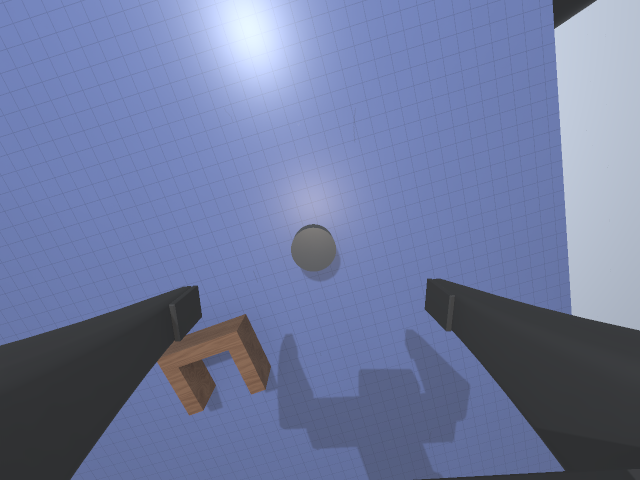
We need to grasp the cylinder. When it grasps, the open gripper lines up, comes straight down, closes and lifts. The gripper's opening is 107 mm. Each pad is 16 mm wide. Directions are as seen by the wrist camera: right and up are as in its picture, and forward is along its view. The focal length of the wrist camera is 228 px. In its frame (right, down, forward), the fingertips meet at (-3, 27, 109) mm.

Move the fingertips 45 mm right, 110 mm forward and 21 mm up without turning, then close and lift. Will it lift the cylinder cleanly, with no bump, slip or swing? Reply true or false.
false

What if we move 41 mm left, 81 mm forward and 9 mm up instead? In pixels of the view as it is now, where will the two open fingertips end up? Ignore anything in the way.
(203, 263) and (332, 260)

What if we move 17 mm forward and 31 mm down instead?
(217, 349) and (411, 341)

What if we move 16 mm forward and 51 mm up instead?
(216, 198) and (411, 194)

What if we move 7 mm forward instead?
(207, 297) and (419, 290)
